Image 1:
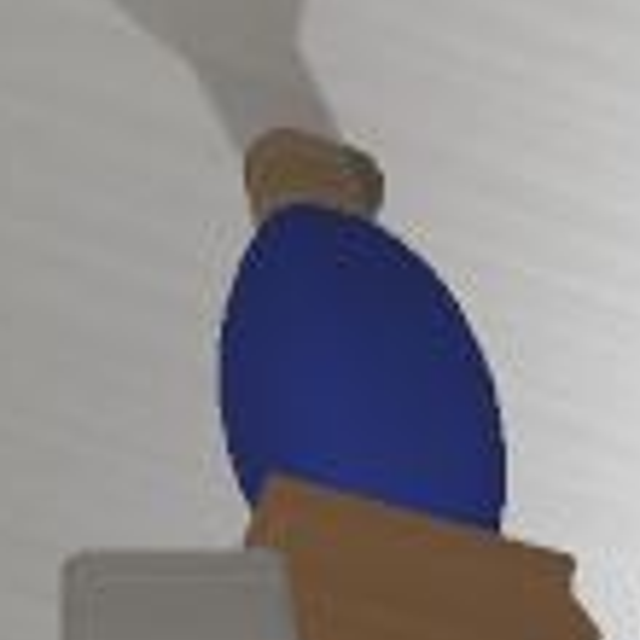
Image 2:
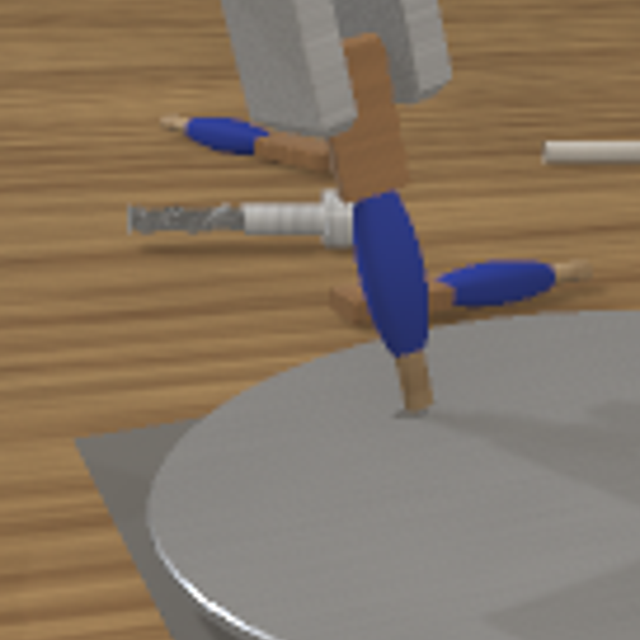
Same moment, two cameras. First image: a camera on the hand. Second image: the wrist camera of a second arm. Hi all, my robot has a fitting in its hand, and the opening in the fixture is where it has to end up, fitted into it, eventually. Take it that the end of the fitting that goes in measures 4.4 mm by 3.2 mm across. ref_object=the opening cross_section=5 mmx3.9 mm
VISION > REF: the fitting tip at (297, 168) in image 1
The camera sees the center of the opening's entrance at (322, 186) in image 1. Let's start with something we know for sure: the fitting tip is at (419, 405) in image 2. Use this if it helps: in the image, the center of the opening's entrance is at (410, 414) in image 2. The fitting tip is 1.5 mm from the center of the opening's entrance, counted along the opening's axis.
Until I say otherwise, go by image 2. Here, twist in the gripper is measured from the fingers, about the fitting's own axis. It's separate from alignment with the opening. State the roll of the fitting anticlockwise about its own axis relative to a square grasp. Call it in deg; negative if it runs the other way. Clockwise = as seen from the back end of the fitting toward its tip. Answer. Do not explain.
-18
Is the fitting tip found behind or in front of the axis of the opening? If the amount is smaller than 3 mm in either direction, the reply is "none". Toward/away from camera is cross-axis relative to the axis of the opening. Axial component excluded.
none
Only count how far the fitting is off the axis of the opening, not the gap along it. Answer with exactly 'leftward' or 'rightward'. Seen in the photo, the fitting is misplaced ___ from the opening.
rightward
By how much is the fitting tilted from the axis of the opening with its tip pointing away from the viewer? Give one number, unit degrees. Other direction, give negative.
+3
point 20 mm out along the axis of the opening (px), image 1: (298, 385)
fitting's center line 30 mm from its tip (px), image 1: (389, 530)
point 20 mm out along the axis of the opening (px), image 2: (402, 281)
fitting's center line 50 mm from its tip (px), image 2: (348, 65)
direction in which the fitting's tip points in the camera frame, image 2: [0.17, 0.84, 0.51]
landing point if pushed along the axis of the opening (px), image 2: (420, 414)
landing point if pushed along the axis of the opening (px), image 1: (299, 156)
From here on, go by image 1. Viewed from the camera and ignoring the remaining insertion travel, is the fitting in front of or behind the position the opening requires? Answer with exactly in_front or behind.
in_front
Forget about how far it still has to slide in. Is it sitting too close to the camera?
Yes
